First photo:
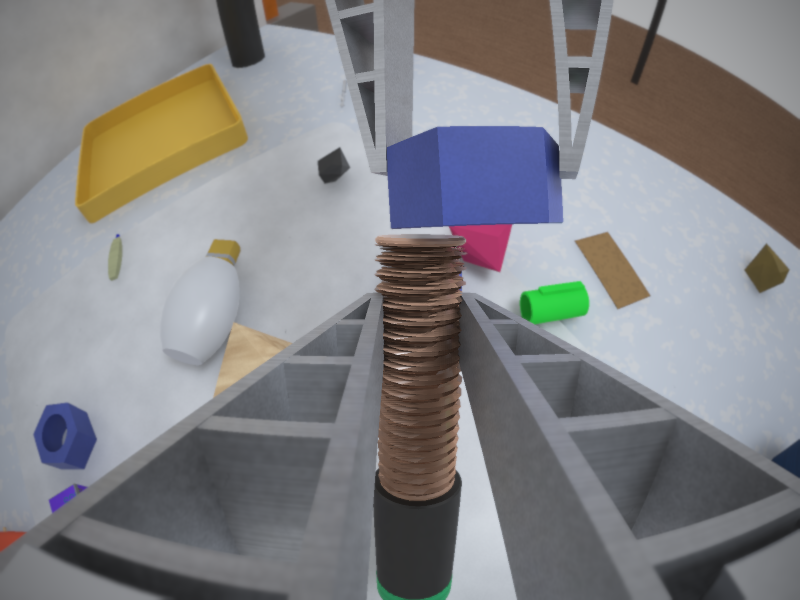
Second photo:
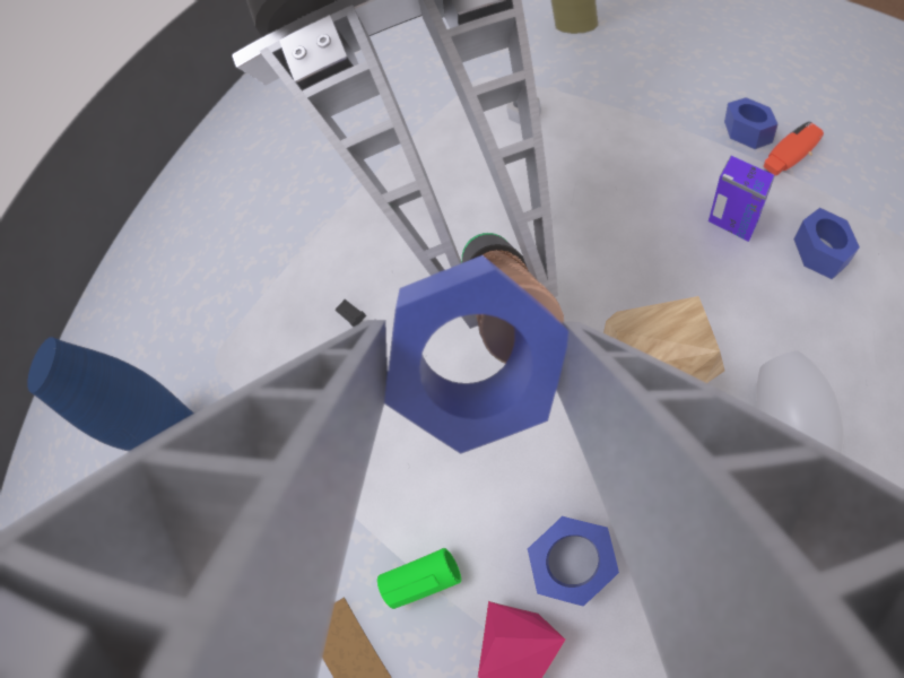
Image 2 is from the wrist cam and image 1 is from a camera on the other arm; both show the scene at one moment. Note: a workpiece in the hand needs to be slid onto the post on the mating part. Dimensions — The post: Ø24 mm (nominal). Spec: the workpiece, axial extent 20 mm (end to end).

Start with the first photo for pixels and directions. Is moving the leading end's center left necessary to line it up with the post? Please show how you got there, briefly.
Leading end at x=480, y=225, post at x=420, y=236
Gap along the axis ≈ 3.1 mm
Pushed straight on, it lands at x=480, y=237
Its miss has a component of 59.7 px right
Scale that way ≈ 3.99 px/mm
Offset = 59.7 / 3.99 = 15.0 mm
Answer: Yes
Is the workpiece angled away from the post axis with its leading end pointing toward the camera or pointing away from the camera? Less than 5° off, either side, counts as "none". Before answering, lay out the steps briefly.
If it were straight, the workpiece would be seen about 89° from end-on
It's seen about 90° from end-on
Its rear end leans 90 - 89 = 1° away from the camera, so its leading end points toward the camera
Answer: none
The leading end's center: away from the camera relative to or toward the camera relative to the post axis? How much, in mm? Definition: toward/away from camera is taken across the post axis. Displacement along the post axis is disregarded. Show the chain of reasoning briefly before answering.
The first photo: leading end at x=480, y=225, post at x=420, y=236
The second photo: leading end at x=467, y=339, post at x=523, y=327
Let g be the gap along the axis, d the offset away from the first photo's camera, and s the offset to the right in the first photo
s ≈ 15.0 mm
In the first photo it looks 3.0 mm out along the axis: 1.0 g + 0.05 d = 3.0
In the second photo it looks -3.8 mm out along the axis: 0.32 g + 0.92 d - 0.22 s = -3.8
Solving: g = 3.1 mm, d = -1.6 mm
Answer: Toward, 1.6 mm
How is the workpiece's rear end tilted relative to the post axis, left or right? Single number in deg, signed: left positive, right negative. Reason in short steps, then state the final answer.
Leading end at x=480, y=225
20 mm back along its center line: x=475, y=145
If it were straight, that would be at x=480, y=145
The difference has a component of 5.0 px left
At about 4.02 px/mm, that's 5.0 / 4.02 = 1.2 mm
Its rear end leans asin(1.2 / 20) = 3° that way, so its leading end points right
Answer: 3
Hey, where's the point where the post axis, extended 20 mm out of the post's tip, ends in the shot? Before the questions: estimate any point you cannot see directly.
x=420, y=157
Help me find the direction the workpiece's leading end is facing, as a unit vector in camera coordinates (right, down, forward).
[0.06, 0.98, 0.18]
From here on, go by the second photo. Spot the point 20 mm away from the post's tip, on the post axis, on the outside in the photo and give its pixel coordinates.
x=535, y=353
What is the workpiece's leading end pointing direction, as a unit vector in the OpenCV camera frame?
[-0.07, -0.33, 0.94]
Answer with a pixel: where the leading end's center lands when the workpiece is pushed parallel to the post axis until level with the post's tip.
x=467, y=335
